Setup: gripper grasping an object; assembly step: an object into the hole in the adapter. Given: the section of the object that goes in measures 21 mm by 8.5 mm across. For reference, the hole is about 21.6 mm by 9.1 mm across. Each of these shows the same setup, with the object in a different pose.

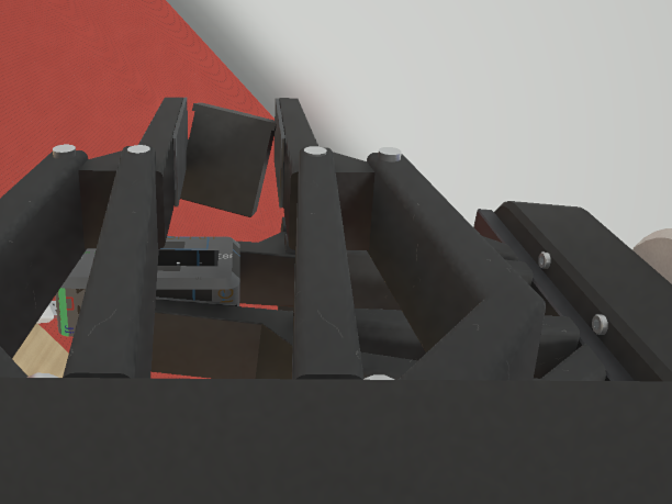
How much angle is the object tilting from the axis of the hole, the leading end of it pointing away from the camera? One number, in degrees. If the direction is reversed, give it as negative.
-10
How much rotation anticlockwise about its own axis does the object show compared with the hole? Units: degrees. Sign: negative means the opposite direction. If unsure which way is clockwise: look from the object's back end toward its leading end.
-12
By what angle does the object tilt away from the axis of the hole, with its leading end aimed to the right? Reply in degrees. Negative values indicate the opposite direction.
-13
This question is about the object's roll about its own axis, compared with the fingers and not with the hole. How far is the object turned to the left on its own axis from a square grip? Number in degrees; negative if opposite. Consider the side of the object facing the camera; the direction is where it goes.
11
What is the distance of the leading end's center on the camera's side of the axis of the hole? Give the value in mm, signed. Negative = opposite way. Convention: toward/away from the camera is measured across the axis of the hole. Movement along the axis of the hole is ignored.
-6
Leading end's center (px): (216, 205)
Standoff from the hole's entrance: 12 mm

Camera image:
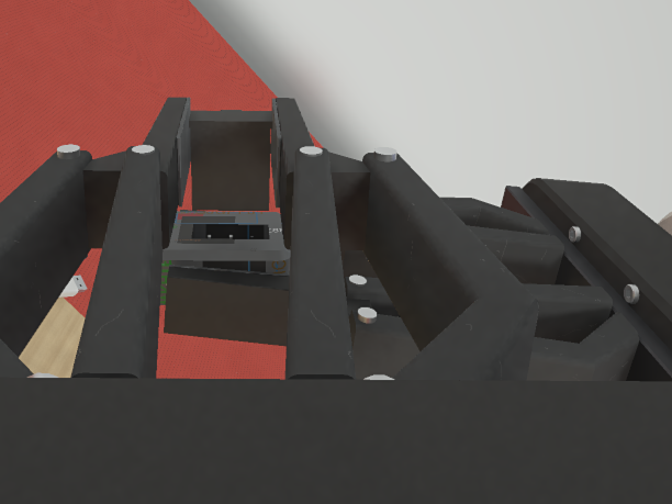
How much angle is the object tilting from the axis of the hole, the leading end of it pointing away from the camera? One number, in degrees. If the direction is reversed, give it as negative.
0
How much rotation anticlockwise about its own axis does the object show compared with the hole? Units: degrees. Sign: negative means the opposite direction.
0
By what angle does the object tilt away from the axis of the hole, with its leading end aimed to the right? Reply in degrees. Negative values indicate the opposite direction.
0
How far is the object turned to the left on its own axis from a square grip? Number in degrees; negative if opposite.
0
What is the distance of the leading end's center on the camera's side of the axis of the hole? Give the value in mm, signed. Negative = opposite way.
0
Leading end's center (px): (230, 204)
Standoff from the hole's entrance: 8 mm

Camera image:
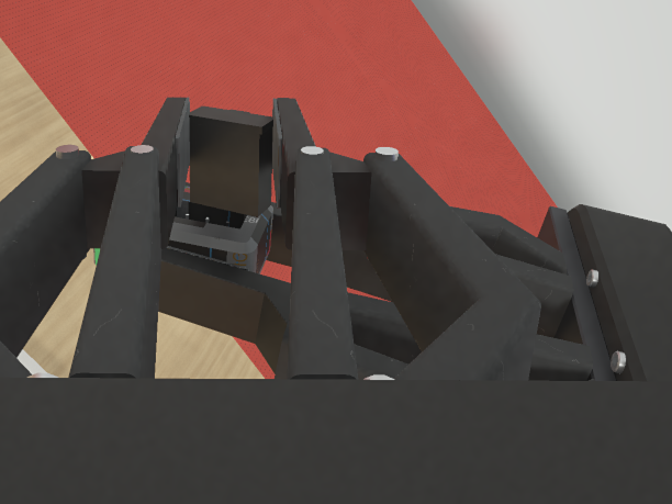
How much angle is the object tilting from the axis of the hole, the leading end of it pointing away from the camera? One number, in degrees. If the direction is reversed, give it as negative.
-6
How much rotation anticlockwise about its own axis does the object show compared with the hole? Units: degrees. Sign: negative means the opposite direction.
-12
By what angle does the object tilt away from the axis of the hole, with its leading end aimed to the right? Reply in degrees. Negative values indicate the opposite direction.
2
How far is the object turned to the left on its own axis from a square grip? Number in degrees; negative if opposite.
26
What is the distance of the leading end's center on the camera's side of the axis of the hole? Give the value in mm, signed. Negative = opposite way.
1
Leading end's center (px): (230, 204)
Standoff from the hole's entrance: 4 mm

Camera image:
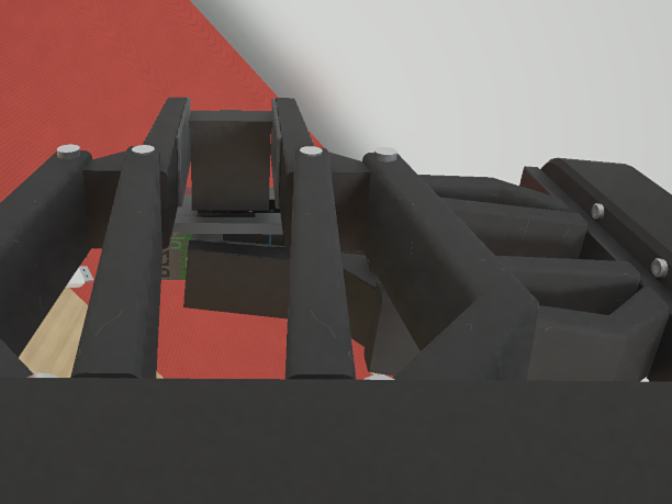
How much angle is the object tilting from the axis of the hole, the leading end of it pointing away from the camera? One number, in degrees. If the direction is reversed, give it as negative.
0
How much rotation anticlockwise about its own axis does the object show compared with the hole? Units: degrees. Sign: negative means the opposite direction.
0
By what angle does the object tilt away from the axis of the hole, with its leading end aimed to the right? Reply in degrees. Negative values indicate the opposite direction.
0
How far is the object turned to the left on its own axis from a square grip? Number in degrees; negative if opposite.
0
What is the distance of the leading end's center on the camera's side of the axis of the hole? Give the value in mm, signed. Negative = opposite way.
0
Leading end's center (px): (230, 204)
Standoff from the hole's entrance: 0 mm

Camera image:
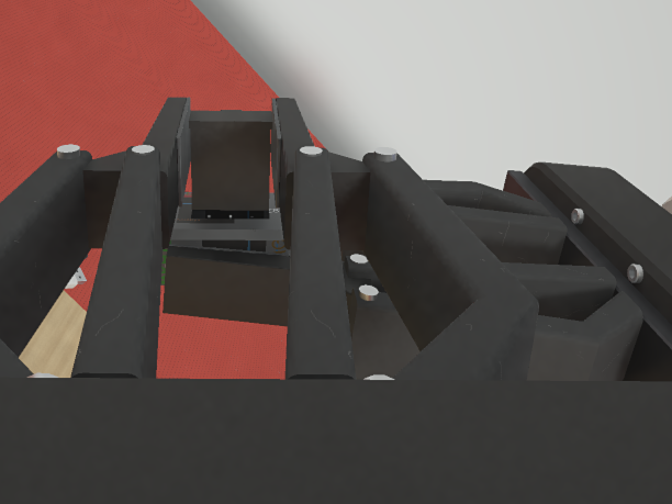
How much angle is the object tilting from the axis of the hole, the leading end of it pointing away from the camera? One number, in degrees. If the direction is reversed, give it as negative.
0
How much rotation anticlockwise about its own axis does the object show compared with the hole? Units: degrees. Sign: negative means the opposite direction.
0
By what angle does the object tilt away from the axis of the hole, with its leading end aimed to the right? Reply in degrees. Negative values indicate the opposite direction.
0
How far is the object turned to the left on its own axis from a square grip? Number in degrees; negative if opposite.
0
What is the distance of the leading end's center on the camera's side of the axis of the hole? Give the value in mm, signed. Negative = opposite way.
0
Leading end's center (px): (230, 204)
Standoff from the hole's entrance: 2 mm

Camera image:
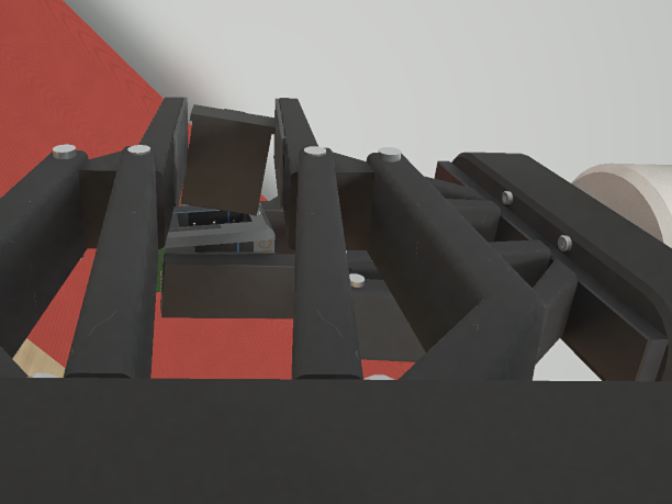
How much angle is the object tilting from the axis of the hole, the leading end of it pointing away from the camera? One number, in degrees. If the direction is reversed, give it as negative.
-1
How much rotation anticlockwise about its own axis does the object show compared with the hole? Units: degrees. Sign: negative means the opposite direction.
-12
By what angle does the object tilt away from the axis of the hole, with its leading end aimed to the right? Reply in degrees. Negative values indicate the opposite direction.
-9
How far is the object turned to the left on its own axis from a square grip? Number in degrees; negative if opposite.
2
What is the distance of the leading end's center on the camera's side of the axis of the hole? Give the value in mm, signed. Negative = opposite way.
13
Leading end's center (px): (219, 204)
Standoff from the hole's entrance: 10 mm

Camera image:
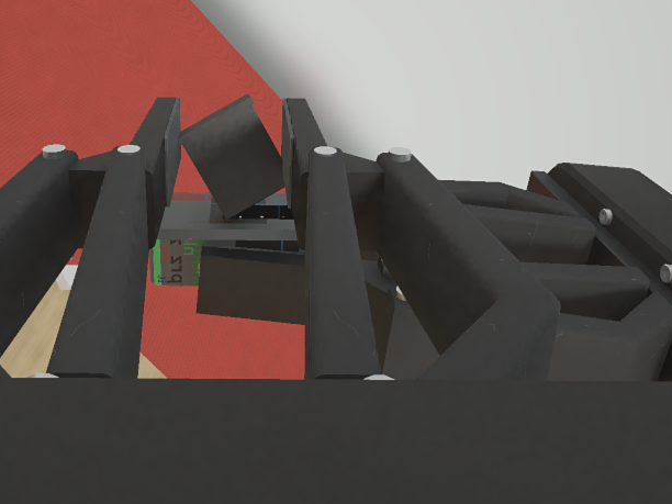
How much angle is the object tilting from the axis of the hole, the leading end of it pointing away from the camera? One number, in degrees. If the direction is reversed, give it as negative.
-6
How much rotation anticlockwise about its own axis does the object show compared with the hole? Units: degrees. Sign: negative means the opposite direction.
8
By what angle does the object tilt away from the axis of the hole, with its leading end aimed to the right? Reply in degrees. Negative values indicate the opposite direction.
30
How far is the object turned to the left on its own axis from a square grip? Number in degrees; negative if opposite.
-6
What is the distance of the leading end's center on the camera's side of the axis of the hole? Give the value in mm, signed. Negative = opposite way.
3
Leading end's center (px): (259, 197)
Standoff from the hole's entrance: 6 mm

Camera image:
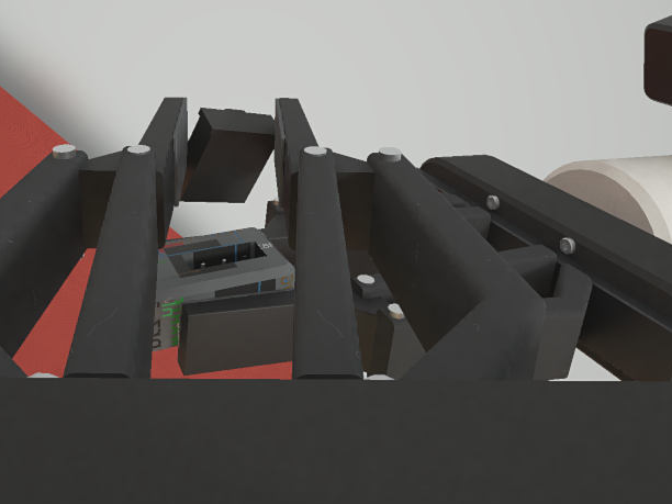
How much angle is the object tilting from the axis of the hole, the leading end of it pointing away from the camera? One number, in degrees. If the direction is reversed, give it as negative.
15
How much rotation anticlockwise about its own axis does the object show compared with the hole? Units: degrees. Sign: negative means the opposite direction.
6
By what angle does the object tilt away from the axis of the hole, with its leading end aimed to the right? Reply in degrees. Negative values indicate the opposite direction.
-22
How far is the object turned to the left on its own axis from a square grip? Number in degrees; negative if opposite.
-25
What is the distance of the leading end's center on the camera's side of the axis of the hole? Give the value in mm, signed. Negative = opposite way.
-14
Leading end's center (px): (207, 192)
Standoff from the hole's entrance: 12 mm
